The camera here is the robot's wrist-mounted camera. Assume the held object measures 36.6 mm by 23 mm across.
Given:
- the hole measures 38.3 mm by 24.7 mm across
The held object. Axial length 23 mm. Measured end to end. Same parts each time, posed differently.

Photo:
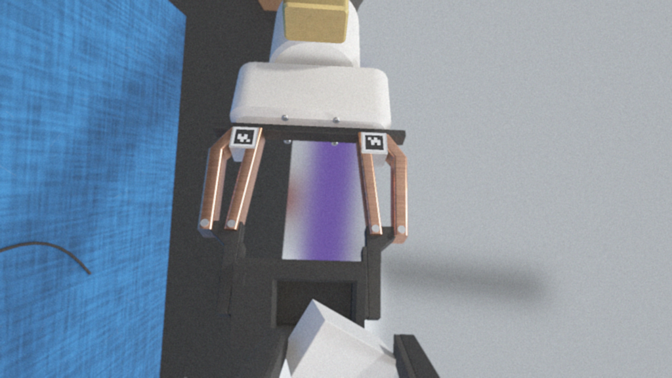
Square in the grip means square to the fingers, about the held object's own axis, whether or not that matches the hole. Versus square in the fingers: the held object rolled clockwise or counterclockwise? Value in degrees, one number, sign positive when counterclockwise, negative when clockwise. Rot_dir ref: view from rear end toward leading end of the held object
-31
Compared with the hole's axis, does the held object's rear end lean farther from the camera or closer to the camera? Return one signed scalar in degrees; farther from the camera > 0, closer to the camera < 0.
1
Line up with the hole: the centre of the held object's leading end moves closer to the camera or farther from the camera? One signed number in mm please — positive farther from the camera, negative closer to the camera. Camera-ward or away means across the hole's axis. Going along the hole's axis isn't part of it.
-7.2
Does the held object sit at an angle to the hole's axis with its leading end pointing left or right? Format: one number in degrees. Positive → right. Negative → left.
-13
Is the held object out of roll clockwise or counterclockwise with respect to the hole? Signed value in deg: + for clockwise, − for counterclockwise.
31

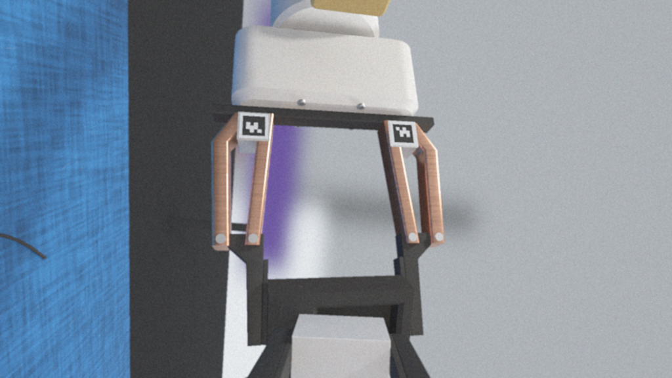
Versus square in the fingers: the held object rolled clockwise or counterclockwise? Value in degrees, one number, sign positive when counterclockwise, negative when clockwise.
0
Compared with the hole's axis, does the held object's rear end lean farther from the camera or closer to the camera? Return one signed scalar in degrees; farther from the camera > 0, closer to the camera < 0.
-14
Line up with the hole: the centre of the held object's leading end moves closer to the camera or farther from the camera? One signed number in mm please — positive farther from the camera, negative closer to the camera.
3.6
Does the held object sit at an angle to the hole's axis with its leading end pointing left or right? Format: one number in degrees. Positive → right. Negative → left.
7
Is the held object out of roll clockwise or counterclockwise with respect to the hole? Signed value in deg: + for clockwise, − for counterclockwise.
0

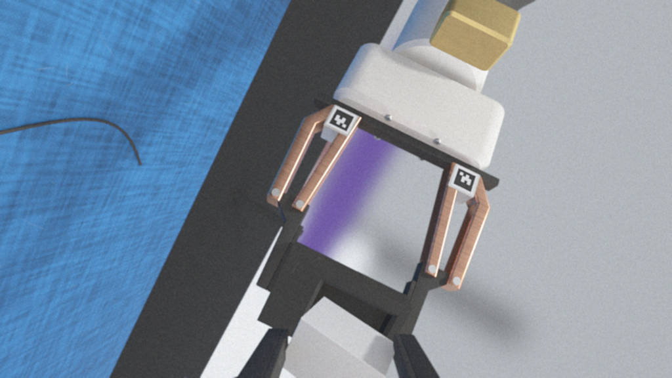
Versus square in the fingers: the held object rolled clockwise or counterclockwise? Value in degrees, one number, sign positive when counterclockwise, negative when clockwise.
-24
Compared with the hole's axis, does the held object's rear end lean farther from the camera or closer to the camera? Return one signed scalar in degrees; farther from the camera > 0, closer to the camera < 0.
-1
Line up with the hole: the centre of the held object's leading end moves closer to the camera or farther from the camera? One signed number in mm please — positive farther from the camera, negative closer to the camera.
2.3
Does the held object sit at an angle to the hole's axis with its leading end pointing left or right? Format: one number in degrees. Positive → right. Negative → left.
17
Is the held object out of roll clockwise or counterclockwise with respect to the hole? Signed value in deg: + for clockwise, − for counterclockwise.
0

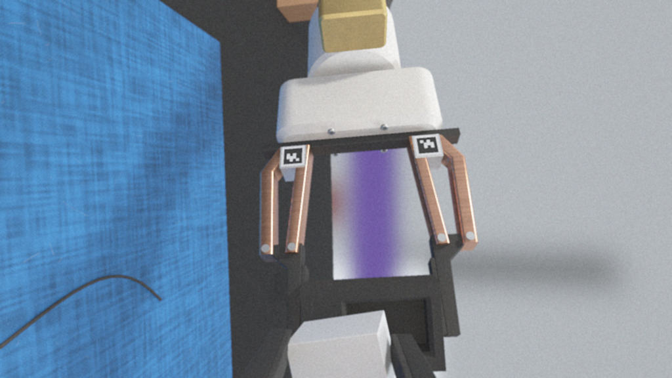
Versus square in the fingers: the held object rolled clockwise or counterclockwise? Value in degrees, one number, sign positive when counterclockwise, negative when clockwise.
15
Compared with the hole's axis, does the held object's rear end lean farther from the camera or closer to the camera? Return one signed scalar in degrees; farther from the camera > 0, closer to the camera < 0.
0
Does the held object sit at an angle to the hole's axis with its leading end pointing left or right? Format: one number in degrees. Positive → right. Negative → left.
9
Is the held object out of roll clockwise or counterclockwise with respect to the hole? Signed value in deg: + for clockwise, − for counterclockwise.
-9

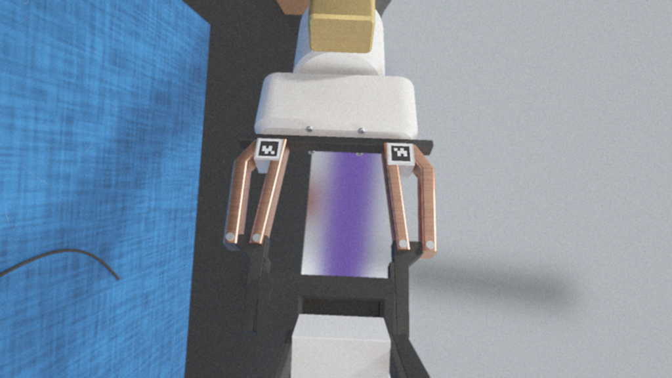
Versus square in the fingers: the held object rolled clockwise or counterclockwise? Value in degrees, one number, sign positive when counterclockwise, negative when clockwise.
0
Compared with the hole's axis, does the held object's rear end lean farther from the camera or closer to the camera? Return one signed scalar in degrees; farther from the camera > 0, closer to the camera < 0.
0
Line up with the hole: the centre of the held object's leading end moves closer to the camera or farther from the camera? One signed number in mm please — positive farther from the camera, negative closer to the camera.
0.0
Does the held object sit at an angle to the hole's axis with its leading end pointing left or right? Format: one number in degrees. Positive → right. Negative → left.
0
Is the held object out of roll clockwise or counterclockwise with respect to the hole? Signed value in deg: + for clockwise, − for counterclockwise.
0
